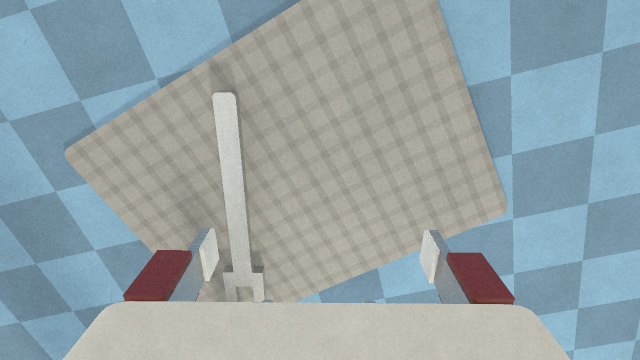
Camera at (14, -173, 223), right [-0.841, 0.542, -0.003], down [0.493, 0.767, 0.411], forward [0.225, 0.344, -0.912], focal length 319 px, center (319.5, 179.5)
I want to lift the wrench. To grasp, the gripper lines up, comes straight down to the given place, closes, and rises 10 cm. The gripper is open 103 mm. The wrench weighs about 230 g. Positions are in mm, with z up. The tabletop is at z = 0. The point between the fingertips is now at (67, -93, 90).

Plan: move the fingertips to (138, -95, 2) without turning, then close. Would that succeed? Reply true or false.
true
